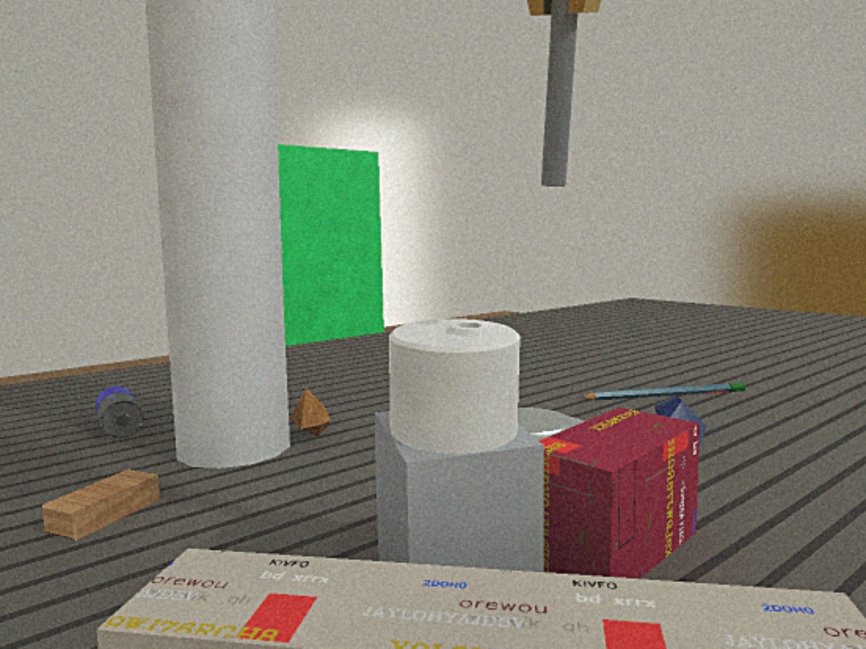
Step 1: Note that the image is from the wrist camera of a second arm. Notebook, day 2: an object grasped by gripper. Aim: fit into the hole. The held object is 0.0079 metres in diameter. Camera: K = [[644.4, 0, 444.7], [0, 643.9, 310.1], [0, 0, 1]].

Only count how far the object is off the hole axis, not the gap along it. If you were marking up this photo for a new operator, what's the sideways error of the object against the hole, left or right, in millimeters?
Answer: Right, 26.6 mm
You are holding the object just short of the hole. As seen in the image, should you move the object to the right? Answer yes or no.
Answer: No
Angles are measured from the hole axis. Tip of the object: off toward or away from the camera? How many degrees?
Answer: Away, 4°
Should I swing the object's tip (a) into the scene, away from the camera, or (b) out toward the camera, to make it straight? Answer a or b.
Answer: b
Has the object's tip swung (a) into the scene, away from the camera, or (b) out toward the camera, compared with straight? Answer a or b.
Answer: a
